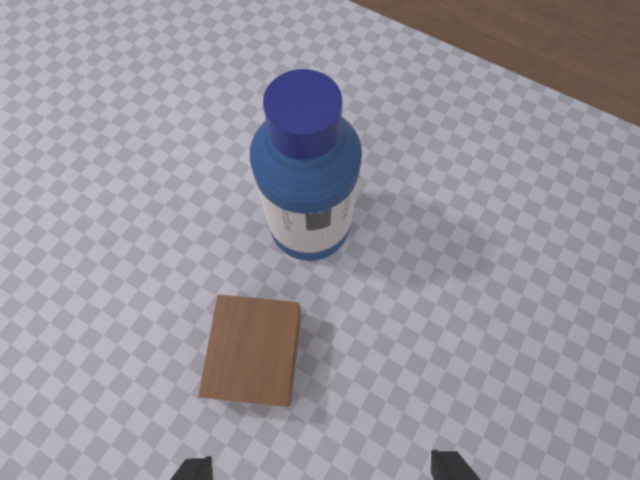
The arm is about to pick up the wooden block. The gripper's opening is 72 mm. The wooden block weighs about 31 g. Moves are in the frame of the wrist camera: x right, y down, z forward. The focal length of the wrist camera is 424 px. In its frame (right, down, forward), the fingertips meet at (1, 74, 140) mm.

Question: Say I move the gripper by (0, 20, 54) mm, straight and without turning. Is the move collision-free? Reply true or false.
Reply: true

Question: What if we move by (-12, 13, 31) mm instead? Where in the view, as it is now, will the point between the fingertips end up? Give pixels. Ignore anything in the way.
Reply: (292, 455)

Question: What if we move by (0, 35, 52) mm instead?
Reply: (321, 479)

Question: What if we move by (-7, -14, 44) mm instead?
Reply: (304, 377)
